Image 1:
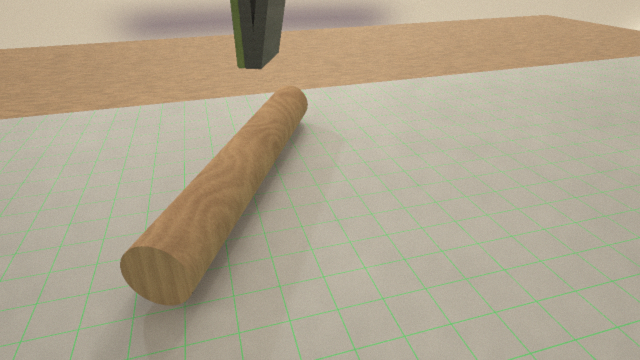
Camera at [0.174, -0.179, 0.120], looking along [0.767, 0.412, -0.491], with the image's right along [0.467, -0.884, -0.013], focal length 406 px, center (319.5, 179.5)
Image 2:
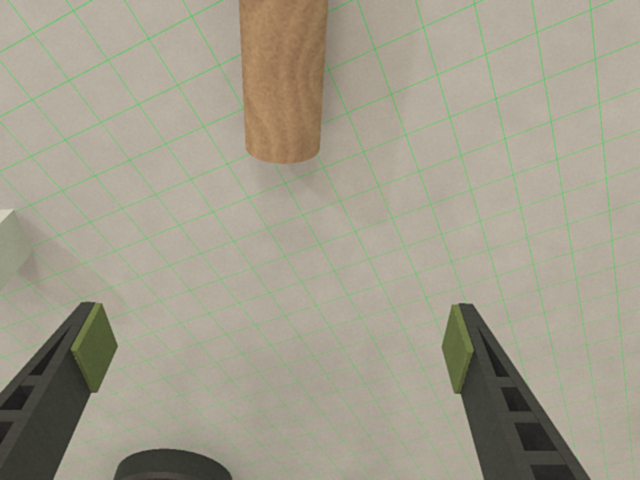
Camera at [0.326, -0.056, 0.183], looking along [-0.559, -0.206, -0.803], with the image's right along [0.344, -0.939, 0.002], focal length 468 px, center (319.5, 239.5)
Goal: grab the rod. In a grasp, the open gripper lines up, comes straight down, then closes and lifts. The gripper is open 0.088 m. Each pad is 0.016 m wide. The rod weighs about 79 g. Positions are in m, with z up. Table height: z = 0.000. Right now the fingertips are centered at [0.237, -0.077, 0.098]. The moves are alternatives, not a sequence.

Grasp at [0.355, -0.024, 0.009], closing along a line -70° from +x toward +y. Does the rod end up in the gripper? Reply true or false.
true

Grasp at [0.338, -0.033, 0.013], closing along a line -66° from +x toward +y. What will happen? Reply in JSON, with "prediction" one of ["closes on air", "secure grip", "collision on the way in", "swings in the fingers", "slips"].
{"prediction": "secure grip"}

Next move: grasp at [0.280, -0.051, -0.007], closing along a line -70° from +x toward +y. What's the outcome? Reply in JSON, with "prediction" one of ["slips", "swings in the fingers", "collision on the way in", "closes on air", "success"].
{"prediction": "collision on the way in"}
